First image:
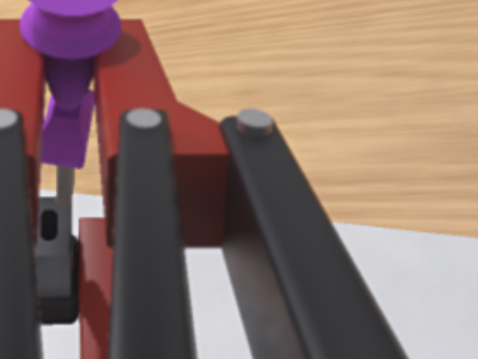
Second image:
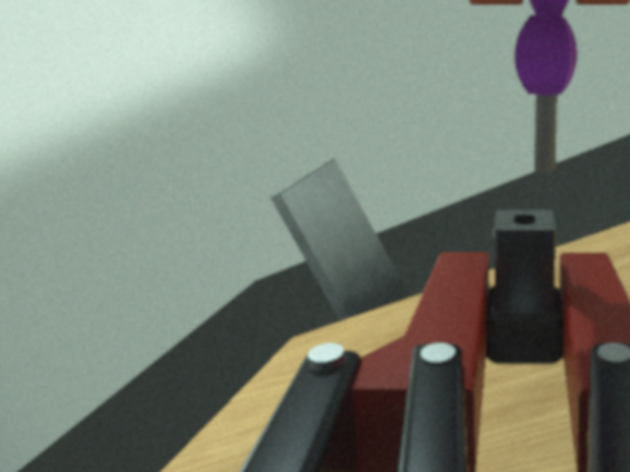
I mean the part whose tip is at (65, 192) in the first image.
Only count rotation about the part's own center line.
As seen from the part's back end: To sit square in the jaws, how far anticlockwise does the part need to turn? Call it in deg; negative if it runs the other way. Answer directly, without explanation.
+9
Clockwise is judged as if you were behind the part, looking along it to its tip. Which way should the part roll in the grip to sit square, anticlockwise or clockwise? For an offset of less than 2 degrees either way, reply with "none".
anticlockwise
